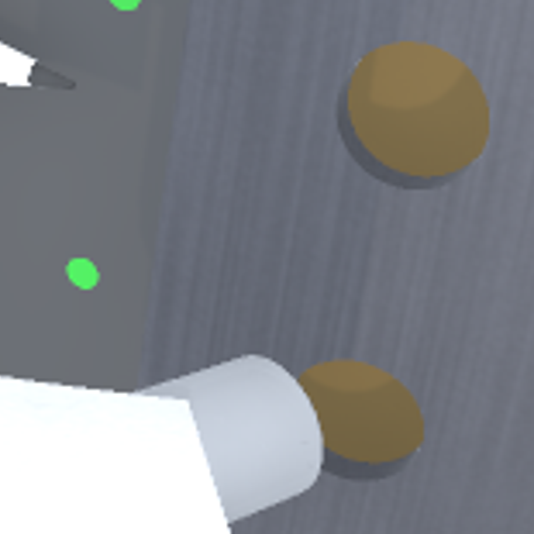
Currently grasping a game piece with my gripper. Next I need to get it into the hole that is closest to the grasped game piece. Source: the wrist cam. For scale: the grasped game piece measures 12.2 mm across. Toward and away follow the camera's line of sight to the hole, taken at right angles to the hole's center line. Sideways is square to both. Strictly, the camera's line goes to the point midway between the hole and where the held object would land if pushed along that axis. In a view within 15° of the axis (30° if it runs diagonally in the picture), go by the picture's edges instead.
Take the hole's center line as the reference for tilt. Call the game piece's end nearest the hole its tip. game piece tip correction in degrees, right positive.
-26.2
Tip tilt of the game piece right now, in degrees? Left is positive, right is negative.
-26.2°
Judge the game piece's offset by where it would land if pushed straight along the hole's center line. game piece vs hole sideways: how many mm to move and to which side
5.4 mm, right
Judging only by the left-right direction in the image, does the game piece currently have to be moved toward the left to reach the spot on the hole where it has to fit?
No
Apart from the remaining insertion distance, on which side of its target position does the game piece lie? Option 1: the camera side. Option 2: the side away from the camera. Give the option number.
1
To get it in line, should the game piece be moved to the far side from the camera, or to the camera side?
To the far side from the camera, 4.0 mm.
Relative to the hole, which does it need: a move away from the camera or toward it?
away
